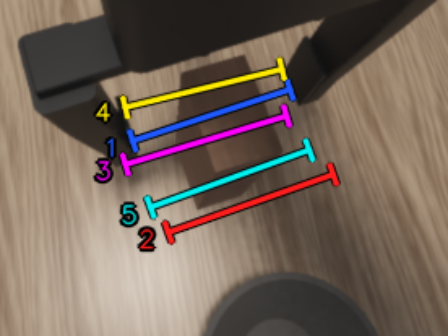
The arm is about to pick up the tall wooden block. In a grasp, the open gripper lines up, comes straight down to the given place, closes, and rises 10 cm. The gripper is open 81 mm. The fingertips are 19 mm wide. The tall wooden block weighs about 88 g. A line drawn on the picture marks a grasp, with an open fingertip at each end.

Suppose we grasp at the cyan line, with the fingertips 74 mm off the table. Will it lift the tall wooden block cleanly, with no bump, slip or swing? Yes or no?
Yes
